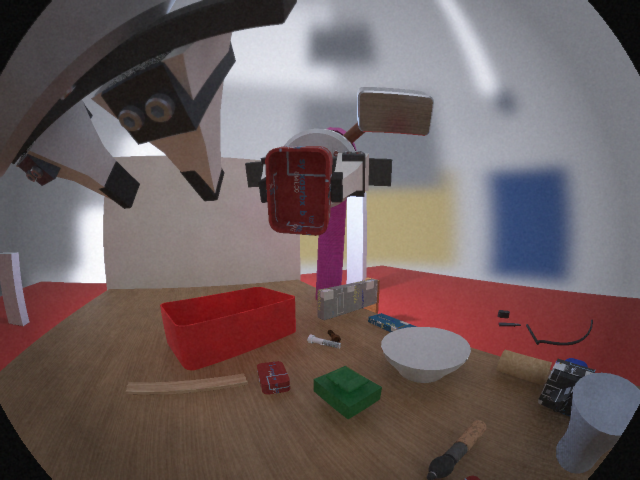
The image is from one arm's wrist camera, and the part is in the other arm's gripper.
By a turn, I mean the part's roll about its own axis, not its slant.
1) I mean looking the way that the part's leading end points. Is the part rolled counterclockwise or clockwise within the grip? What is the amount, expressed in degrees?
Counterclockwise, 3 degrees
